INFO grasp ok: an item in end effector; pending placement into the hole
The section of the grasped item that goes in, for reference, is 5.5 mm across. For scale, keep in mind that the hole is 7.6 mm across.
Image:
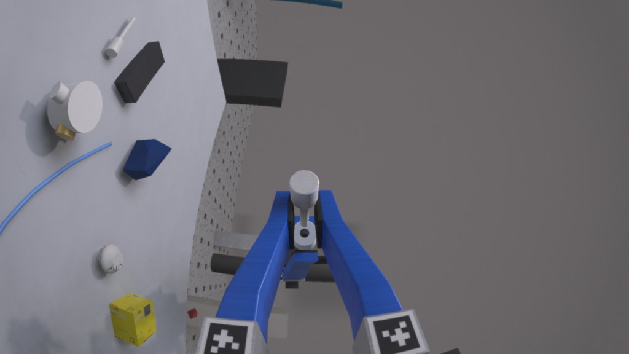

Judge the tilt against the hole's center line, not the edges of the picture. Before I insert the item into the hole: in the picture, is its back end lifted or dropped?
Lifted
